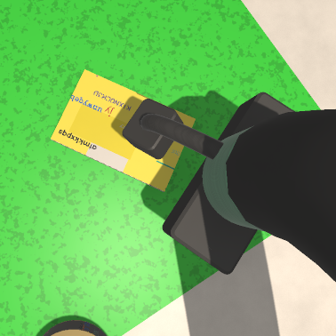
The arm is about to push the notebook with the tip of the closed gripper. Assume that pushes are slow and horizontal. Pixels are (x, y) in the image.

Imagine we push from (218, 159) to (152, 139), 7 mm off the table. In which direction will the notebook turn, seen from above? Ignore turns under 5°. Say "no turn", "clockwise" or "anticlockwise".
no turn
